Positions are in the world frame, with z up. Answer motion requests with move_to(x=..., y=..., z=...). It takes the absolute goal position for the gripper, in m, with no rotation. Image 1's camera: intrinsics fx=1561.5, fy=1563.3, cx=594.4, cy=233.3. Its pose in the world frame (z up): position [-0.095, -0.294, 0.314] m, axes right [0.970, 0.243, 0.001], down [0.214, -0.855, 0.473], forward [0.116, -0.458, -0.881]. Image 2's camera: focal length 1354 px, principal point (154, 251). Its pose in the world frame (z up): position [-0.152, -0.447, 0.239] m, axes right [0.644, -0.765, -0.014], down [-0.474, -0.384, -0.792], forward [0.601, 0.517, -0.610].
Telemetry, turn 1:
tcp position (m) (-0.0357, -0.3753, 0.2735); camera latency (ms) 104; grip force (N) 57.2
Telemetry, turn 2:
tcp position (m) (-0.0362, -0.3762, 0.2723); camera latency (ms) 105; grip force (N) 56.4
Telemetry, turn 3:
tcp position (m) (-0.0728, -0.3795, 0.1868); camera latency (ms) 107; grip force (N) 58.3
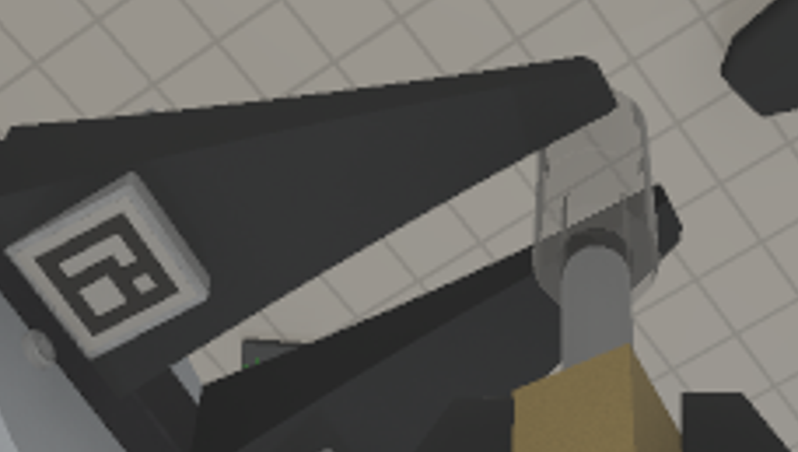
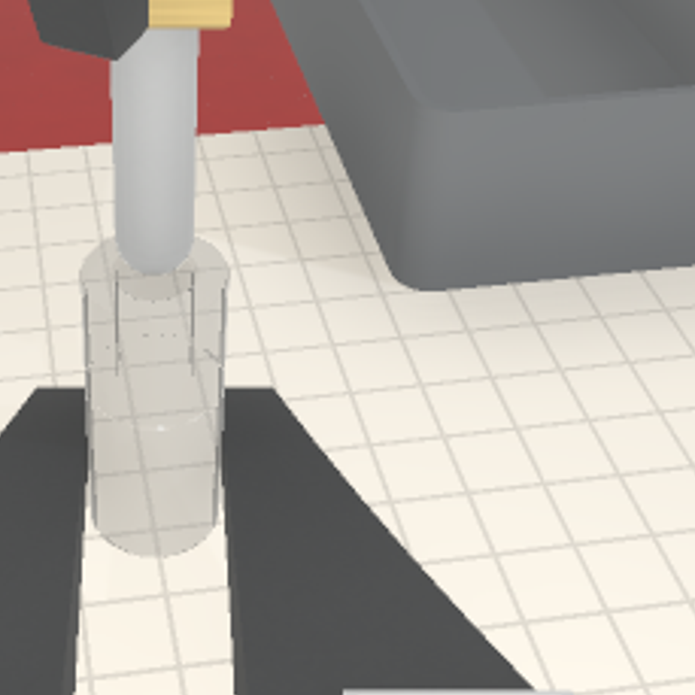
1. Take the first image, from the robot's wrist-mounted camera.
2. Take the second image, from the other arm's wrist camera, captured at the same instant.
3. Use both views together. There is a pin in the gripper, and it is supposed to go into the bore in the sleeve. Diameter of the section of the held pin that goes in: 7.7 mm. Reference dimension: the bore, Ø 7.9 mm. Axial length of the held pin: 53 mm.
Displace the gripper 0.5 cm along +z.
move_to(x=-0.0728, y=-0.3795, z=0.1918)
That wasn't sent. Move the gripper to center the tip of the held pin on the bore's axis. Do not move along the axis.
move_to(x=-0.0728, y=-0.3795, z=0.1868)
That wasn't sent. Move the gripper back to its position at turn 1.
move_to(x=-0.0357, y=-0.3753, z=0.2735)
